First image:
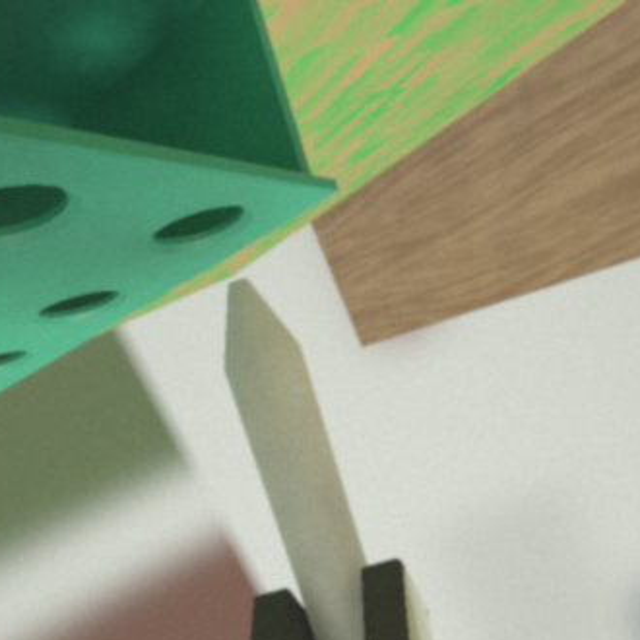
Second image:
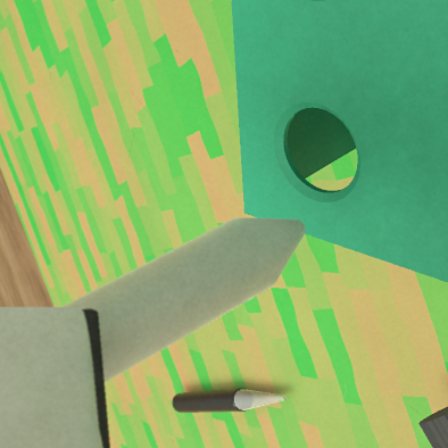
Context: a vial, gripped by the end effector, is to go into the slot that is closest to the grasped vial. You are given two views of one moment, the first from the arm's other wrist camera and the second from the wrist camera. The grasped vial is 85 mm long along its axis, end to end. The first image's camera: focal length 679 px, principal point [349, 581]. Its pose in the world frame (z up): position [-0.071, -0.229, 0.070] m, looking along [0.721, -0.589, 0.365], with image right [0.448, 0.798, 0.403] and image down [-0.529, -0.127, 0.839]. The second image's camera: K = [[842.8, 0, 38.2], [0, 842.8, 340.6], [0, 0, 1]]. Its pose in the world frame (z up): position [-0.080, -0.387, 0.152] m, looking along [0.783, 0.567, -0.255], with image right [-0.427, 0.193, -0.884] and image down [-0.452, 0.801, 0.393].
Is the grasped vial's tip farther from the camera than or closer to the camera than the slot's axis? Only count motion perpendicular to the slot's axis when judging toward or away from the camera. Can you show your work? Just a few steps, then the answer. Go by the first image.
The first image: tip at [237, 281], slot at [201, 231]
The second image: tip at [298, 228], slot at [315, 153]
Let g be the gap along the axis, d the offset away from the first image's camera, and s the offset to the right in the first image
s ≈ 3.2 mm
In the first image it looks 8.8 mm out along the axis: 0.96 g + 0.28 d = 8.8
In the second image it looks 10.3 mm across the axis (down is positive): -0.97 d + 0.26 s = 10.3
Solving: g = 12.0 mm, d = -9.8 mm
Answer: closer
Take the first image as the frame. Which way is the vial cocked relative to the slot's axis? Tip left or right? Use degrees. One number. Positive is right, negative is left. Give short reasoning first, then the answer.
Tip at [237, 281]
50 mm back along its center line: [326, 555]
If it were straight, that would be at [330, 556]
The difference has a component of 4.0 px left
At about 5.32 px/mm, that's 4.0 / 5.32 = 0.8 mm
Its rear end leans asin(0.8 / 50) = 1° that way, so its tip points right
Answer: 1
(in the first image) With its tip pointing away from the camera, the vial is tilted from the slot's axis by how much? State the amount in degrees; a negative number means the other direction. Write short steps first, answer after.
Tip at [237, 281]
50 mm back along its center line: [326, 555]
If it were straight, that would be at [330, 556]
The difference has a component of 2.3 px farther from the camera
At about 0.94 px/mm, that's 2.3 / 0.94 = 2.4 mm
Its rear end leans asin(2.4 / 50) = 3° that way, so its tip points closer to the camera
Answer: -3
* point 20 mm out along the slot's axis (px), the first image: [239, 342]
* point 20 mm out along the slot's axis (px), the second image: [242, 195]
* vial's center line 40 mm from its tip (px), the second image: [132, 317]
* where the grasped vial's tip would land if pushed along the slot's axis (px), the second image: [339, 201]
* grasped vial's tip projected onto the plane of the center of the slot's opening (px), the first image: [212, 207]
